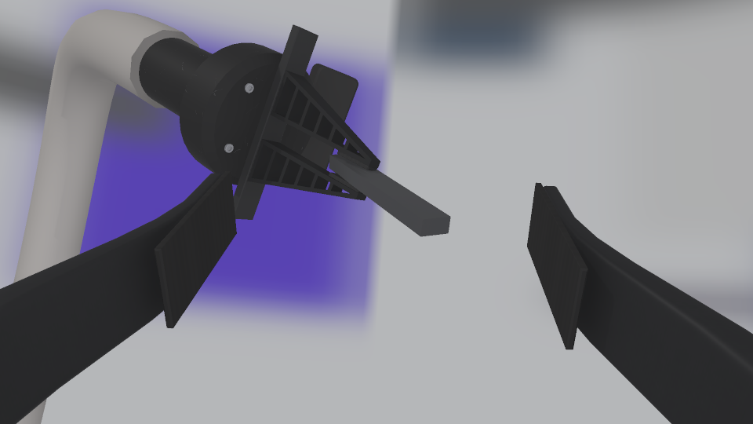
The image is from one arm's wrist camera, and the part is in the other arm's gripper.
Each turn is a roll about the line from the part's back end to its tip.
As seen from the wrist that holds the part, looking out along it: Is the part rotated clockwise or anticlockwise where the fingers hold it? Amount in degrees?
clockwise, 17.8 degrees
